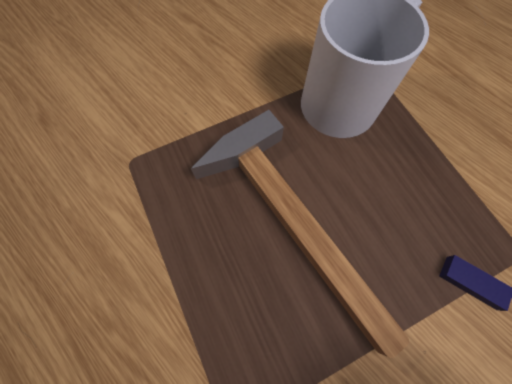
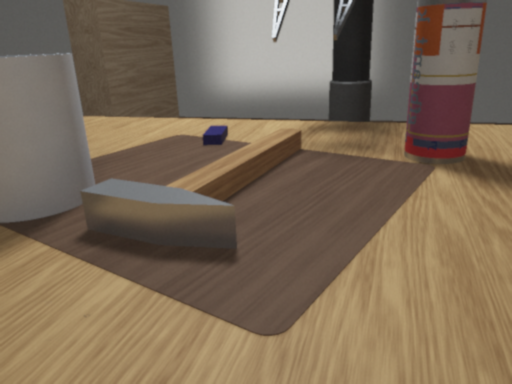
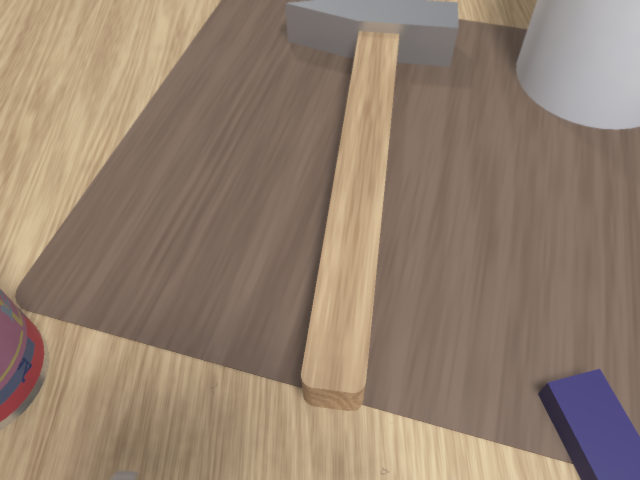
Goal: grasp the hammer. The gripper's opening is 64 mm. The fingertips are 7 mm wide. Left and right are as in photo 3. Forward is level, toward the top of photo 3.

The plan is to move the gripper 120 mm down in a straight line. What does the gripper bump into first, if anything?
The table
